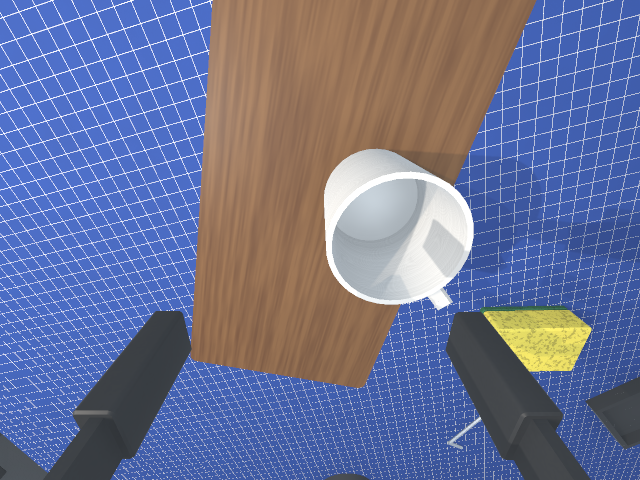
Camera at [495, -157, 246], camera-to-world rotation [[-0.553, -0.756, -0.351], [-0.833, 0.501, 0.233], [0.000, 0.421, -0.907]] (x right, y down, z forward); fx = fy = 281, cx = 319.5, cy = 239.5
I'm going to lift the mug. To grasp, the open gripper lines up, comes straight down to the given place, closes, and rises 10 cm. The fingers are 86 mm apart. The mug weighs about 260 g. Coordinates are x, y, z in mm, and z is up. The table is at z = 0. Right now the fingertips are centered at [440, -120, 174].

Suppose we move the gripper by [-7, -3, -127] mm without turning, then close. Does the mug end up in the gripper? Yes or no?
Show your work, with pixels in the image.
Open fingertips: [270, 213] and [385, 213]
Their height above the table: 48 mm
Way in: clear.
The fingers overlap it by 48 mm from their tips.
Width at the pads: 4 mm
Once gripped, the pads press on it about 10° from head-on.
Weight: about 260 g
Center of mass: [384, 219], 46 mm horizontally from the middle of where it's gripped
The pads can hold that.
Answer: Yes

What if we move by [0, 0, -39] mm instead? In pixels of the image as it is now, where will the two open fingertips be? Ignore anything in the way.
[224, 269] and [413, 270]

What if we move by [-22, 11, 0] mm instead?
[210, 382] and [445, 383]
